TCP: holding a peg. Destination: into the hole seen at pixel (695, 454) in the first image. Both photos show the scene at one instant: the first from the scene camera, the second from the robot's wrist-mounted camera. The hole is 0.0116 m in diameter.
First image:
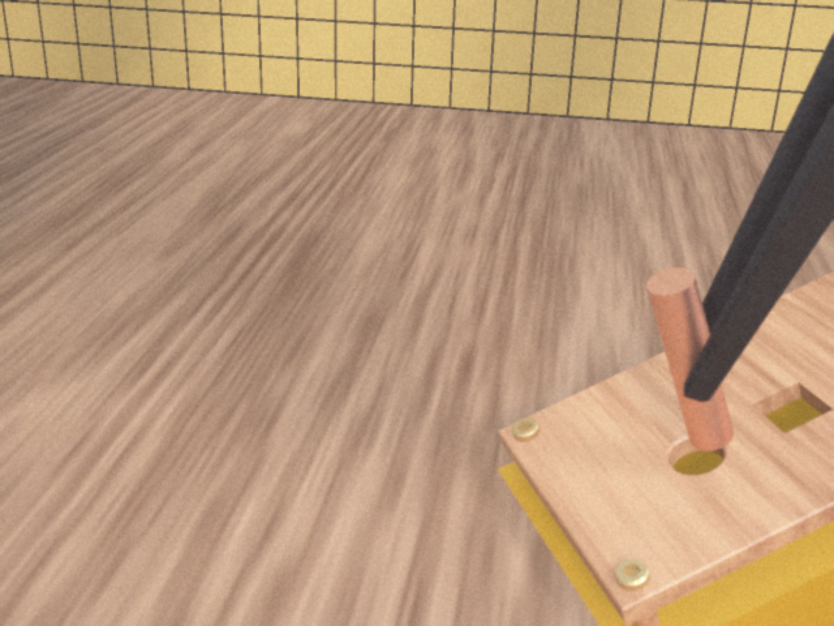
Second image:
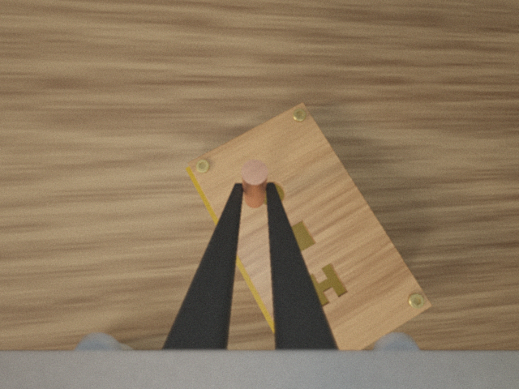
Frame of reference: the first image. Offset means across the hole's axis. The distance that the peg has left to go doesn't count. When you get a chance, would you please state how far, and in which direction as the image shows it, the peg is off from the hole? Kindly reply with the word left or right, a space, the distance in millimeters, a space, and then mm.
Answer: right 4 mm
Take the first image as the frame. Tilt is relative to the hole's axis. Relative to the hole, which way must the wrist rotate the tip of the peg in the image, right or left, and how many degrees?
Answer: Left, 2 degrees
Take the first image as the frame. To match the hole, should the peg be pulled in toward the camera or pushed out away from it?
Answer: Pushed out
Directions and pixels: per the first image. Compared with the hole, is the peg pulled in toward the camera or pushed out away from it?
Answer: Pulled in
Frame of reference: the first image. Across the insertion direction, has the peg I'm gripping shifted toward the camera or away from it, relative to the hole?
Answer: It has shifted toward the camera.
